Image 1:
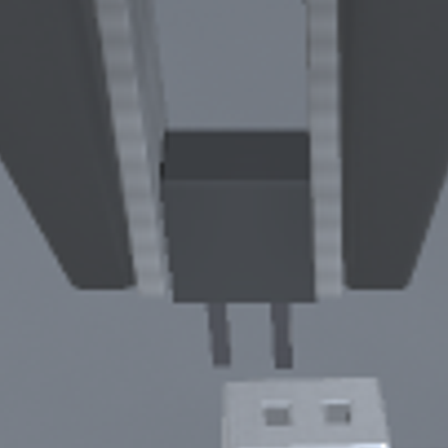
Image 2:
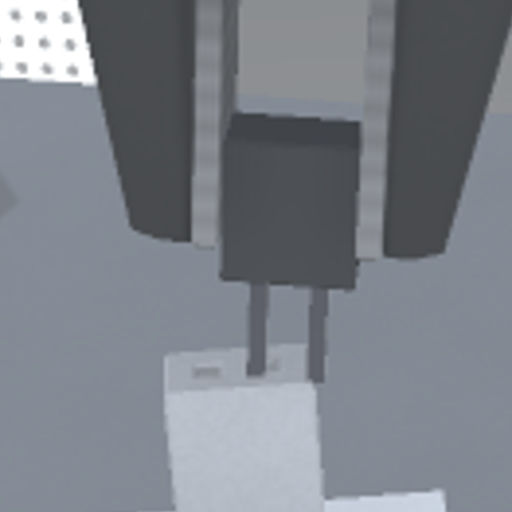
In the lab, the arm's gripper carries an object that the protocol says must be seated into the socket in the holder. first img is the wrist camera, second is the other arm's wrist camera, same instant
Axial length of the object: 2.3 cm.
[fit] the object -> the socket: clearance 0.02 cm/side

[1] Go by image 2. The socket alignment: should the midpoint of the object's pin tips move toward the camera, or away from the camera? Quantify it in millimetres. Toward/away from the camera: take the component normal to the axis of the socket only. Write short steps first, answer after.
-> Image 2: bottom at (286, 375), socket at (238, 367)
Image 1: bottom at (253, 361), socket at (307, 412)
Let g be the gap along the axis, d the offset away from image 2's camera, and s the offset to the right in image 2
s ≈ 4.1 mm
In image 2 it looks -1.0 mm out along the axis: 0.88 g + 0.47 d = -1.0
In image 1 it looks 3.7 mm out along the axis: 0.65 g - 0.74 d - 0.17 s = 3.7
Solving: g = 1.4 mm, d = -4.7 mm
So: away, 4.7 mm
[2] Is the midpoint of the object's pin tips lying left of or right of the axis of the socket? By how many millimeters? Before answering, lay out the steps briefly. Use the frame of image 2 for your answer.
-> Bottom at (286, 375), socket at (238, 367)
Gap along the axis ≈ 1.4 mm
Pushed straight in, it lands at (287, 389)
Its miss has a component of 47.2 px right
Scale that way ≈ 11.59 px/mm
Offset = 47.2 / 11.59 = 4.1 mm
So: right, 4.1 mm
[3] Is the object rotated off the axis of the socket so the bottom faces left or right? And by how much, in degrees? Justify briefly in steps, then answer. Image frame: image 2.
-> Bottom at (286, 375)
20 mm back along its center line: (295, 160)
If it were straight, that would be at (269, 160)
The difference has a component of 26.1 px right
At about 12.29 px/mm, that's 26.1 / 12.29 = 2.1 mm
Its upper end leans asin(2.1 / 20) = 6° that way, so its bottom points left
So: left, 6 degrees
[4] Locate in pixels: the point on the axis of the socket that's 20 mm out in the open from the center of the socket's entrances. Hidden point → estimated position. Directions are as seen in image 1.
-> (329, 239)
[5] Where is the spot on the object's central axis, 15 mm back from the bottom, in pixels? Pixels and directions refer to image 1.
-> (243, 230)
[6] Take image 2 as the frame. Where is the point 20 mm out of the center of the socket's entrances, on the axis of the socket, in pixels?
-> (219, 156)
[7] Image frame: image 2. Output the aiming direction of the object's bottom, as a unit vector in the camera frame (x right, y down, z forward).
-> [-0.05, 0.87, 0.49]
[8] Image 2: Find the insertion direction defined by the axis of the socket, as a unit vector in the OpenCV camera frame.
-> [0.06, 0.87, 0.49]
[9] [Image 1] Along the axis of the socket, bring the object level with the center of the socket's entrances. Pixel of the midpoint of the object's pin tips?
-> (252, 371)
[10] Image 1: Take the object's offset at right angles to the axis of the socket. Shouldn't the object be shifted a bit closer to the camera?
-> Yes
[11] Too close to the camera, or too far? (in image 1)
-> Too far.
